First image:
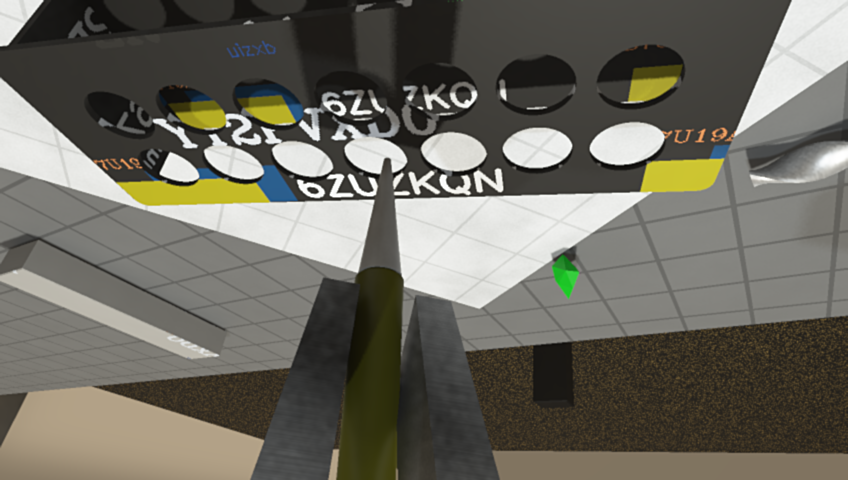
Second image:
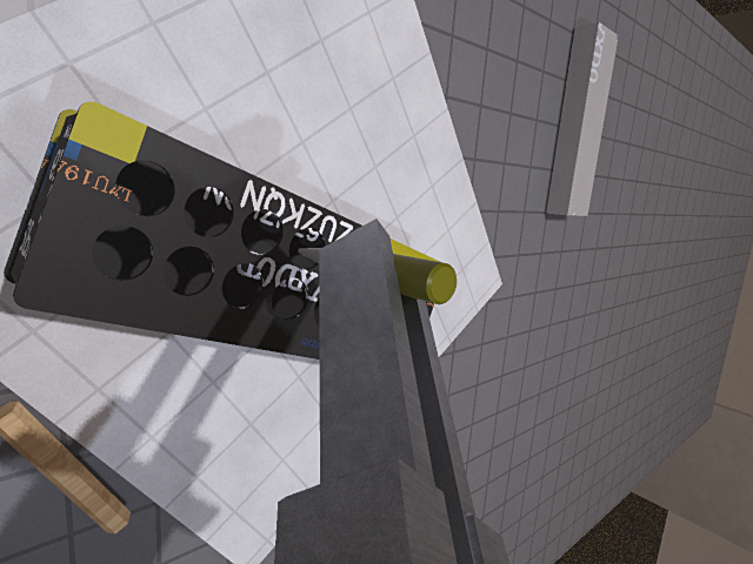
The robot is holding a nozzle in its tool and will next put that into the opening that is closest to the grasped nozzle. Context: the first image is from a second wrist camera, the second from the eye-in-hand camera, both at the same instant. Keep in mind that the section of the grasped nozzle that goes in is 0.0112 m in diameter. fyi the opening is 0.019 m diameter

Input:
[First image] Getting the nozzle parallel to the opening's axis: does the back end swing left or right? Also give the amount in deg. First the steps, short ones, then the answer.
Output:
Tip at (387, 159)
50 mm back along its center line: (376, 322)
If it were straight, that would be at (356, 321)
The difference has a component of 19.6 px right
At about 4.21 px/mm, that's 19.6 / 4.21 = 4.7 mm
Its back end leans asin(4.7 / 50) = 5° that way, so its tip points left
=> 5° left
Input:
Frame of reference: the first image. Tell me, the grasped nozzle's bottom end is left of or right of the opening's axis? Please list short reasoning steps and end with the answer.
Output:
Tip at (387, 159), opening at (375, 159)
Gap along the axis ≈ 2.2 mm
Pushed straight in, it lands at (388, 154)
Its miss has a component of 12.2 px right
Scale that way ≈ 3.44 px/mm
Offset = 12.2 / 3.44 = 3.5 mm
=> Right
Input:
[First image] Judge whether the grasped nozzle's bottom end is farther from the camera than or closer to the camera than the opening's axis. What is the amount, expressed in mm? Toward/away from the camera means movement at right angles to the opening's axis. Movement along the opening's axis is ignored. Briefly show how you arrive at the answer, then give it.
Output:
The first image: tip at (387, 159), opening at (375, 159)
The second image: tip at (300, 251), opening at (307, 249)
Let g be the gap along the axis, d the offset away from the first image's camera, and s the offset to the right in the first image
s ≈ 3.5 mm
In the first image it looks -0.6 mm out along the axis: 0.78 g + 0.63 d - 0.01 s = -0.6
In the second image it looks 1.7 mm across the axis (down is positive): -0.9 d - 0.44 s = 1.7
Solving: g = 2.2 mm, d = -3.6 mm
=> 3.6 mm closer
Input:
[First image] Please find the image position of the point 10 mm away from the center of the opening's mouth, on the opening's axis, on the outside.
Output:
(369, 186)
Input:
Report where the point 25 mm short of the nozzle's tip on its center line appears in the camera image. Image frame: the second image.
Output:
(330, 257)
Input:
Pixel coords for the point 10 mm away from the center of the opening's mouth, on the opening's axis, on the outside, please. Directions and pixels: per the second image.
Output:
(320, 252)
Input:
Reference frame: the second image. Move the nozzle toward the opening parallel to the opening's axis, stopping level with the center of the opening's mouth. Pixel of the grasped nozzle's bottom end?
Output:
(297, 250)
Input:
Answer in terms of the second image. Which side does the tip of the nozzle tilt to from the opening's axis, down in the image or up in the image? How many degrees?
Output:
2° down
